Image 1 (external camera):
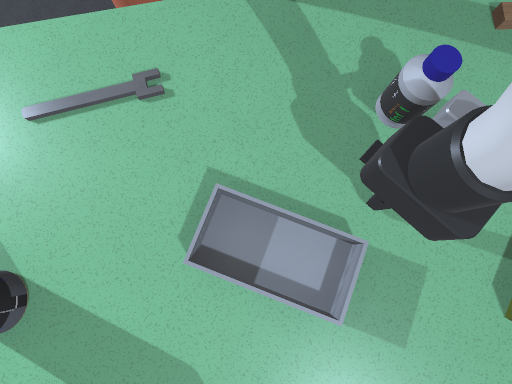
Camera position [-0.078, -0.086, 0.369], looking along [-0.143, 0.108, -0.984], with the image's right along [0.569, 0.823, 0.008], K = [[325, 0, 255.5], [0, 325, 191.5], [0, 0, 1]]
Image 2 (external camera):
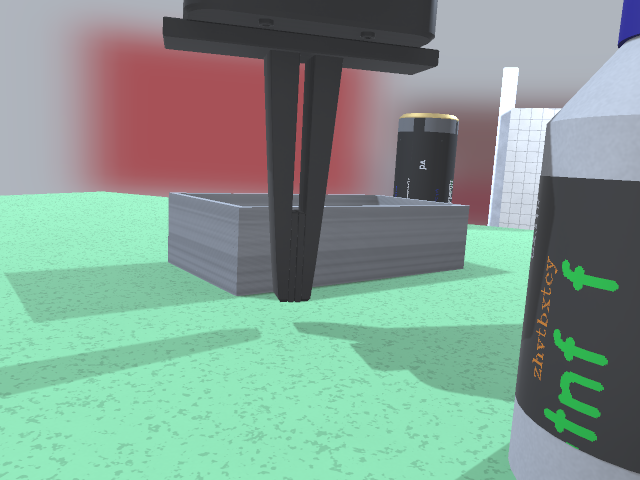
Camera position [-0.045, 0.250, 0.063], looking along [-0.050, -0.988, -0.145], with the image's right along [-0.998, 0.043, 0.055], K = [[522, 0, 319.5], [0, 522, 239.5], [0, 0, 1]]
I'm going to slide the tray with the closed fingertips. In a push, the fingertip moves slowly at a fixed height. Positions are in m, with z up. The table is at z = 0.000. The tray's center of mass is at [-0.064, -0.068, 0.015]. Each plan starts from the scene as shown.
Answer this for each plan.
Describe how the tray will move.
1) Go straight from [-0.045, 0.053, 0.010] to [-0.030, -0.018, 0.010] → It slides, and turns clockwise by about 15° (seen from above).
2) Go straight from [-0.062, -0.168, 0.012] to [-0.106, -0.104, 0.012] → It slides, and turns clockwise by about 25° (seen from above).
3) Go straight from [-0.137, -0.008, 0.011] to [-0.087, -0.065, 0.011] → It slides, and turns counterclockwise by about 10° (seen from above).
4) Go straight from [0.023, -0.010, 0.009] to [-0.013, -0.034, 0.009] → It slides along with almost no turn.
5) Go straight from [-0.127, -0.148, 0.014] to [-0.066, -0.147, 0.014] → It slides, and turns counterclockwise by about 25° (seen from above).
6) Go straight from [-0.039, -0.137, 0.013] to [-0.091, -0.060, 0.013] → It slides, and turns clockwise by about 40° (seen from above).
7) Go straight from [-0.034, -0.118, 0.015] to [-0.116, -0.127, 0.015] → It slides, and turns clockwise by about 15° (seen from above).
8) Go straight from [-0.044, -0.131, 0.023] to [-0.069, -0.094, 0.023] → It slides, and turns clockwise by about 15° (seen from above).
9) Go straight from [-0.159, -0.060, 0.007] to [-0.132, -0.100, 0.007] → It slides, and turns counterclockwise by about 20° (seen from above).
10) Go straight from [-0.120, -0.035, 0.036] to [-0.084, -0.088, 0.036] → It slides, and turns counterclockwise by about 30° (seen from above).
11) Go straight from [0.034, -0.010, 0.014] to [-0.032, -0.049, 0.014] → It slides along with almost no turn.
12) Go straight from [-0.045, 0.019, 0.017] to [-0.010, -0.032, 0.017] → It slides, and turns clockwise by about 25° (seen from above).
